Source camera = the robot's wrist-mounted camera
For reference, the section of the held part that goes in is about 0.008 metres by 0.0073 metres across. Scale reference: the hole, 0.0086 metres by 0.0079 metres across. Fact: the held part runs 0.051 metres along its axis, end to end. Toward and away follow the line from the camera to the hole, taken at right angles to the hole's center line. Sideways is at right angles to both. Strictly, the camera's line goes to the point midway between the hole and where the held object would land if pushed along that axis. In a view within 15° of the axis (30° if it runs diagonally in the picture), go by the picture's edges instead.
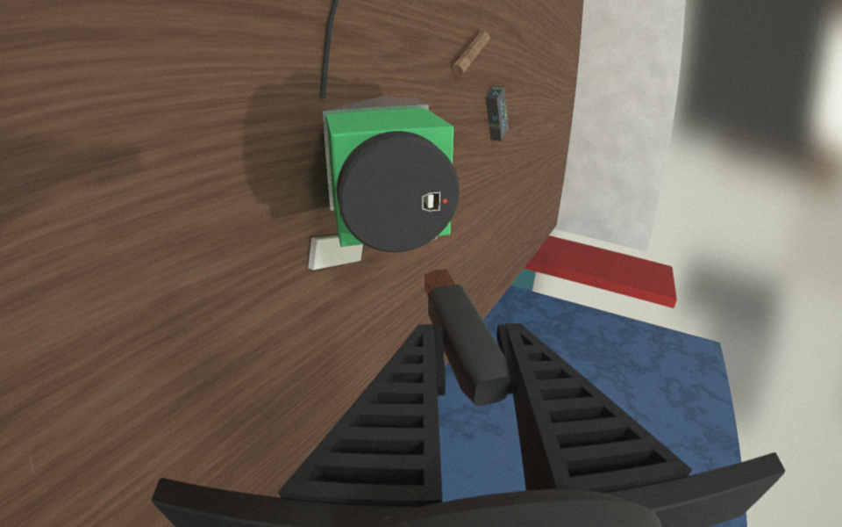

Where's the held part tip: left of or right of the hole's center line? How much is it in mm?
14.6 mm left

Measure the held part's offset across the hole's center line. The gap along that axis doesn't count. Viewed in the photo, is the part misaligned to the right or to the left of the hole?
Left

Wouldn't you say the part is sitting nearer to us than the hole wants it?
Yes
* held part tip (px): (435, 280)
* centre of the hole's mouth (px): (431, 201)
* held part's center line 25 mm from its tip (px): (458, 326)
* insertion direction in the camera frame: [-0.24, -0.49, 0.84]
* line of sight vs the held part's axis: 35 degrees
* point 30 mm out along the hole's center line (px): (450, 228)
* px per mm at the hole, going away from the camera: 1.9
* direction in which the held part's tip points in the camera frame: [-0.24, -0.48, 0.84]
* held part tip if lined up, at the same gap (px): (484, 277)
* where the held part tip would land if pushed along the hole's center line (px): (394, 202)
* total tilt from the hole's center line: 1 degree
